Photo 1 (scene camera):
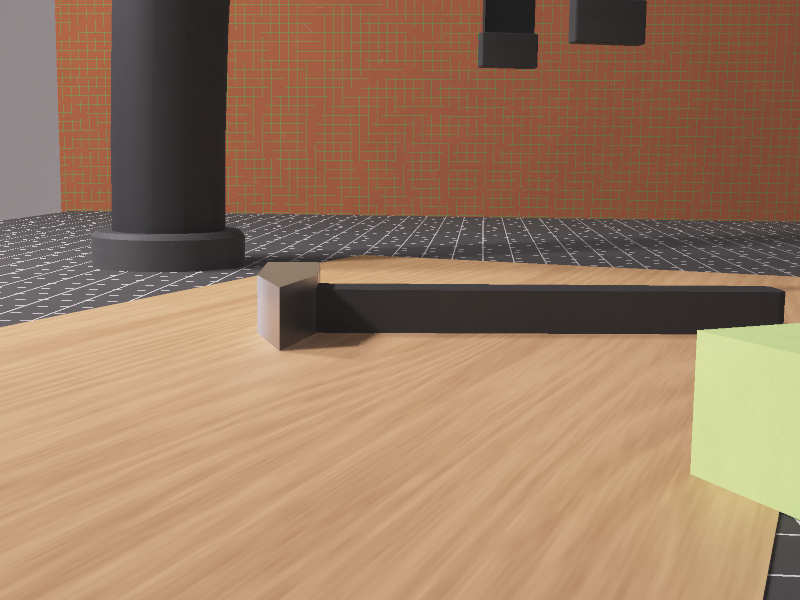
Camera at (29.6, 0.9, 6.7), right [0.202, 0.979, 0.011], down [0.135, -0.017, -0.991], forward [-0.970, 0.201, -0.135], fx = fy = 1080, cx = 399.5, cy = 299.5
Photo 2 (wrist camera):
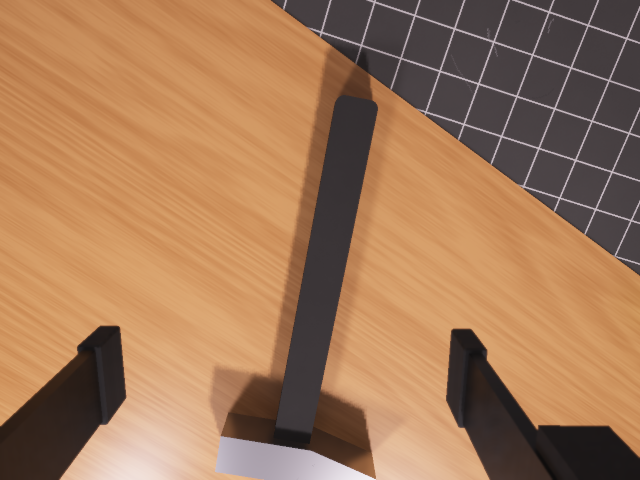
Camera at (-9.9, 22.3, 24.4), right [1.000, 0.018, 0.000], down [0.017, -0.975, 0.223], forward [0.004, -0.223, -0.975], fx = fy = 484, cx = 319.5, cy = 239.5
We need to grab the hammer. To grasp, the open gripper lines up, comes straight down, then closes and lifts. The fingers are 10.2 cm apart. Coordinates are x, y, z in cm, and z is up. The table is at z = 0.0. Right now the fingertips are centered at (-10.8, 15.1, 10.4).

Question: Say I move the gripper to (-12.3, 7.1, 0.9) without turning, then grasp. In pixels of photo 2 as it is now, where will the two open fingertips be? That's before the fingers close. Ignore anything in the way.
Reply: (177, 414) and (365, 416)

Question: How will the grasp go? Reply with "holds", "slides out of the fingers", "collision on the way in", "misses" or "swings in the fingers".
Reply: holds

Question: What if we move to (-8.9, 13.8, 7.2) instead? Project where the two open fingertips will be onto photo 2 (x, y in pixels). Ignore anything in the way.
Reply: (210, 354) and (474, 356)
